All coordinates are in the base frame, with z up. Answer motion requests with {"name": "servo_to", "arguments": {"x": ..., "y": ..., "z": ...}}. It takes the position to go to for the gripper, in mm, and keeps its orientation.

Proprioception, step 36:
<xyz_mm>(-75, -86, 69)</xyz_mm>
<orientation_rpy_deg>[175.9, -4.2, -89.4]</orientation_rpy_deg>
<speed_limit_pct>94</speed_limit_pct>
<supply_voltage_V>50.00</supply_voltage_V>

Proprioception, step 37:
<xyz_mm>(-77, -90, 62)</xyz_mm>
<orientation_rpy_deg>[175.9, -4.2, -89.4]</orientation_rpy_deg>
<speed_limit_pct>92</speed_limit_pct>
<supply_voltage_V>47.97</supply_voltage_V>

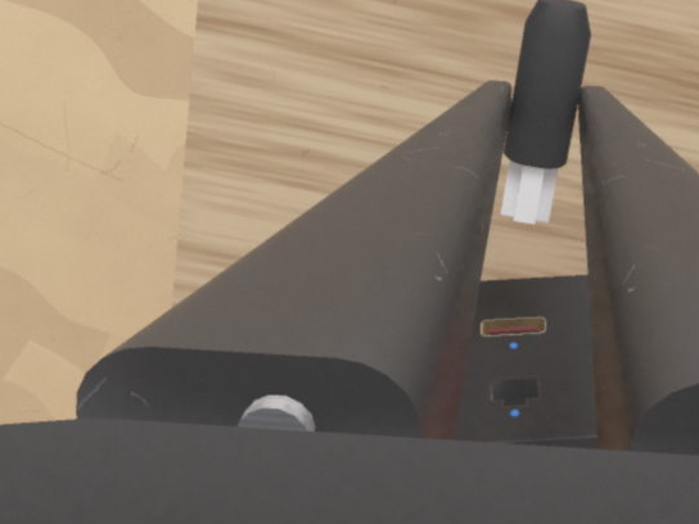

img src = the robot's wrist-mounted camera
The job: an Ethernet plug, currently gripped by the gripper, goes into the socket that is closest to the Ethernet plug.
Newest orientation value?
[175.9, -4.2, -89.4]
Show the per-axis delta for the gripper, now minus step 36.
(-2, -4, -7)
